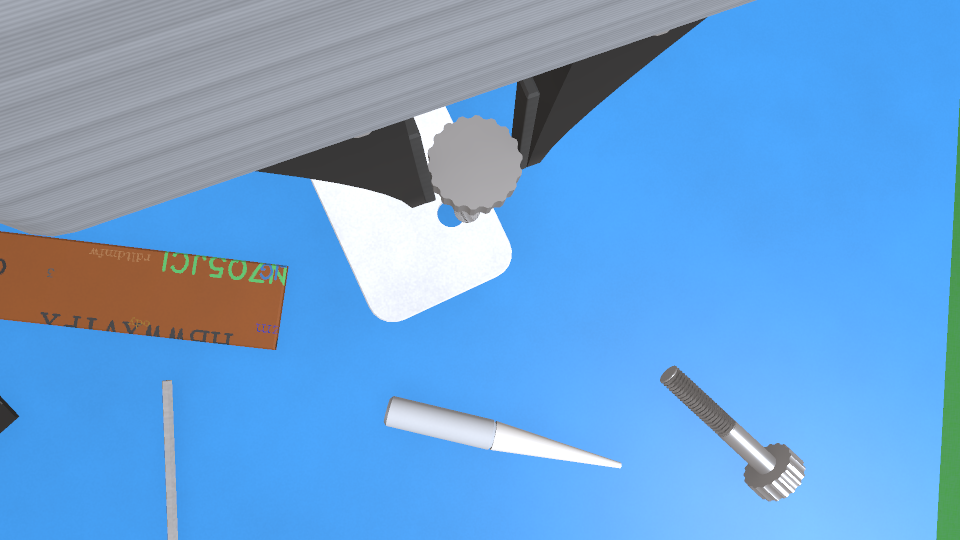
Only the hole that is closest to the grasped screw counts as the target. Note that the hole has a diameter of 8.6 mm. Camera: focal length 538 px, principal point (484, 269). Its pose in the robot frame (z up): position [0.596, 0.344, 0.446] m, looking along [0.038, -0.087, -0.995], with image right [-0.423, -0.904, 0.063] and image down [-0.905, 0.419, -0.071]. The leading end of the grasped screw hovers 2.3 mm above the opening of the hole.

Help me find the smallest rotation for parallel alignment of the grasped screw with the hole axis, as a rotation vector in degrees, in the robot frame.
[0, 0, 0]
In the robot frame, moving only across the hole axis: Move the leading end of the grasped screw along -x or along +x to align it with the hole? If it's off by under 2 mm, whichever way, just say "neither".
neither
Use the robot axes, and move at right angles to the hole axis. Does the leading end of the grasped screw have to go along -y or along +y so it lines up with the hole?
+y
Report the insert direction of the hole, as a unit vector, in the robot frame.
[0.00, 0.00, -1.00]
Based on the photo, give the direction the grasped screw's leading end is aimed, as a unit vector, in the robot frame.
[0.00, 0.00, -1.00]
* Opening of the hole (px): (451, 213)
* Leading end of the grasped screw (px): (466, 210)
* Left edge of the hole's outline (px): (437, 212)
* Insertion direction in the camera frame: [-0.06, 0.07, 1.00]
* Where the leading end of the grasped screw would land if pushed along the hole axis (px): (466, 211)
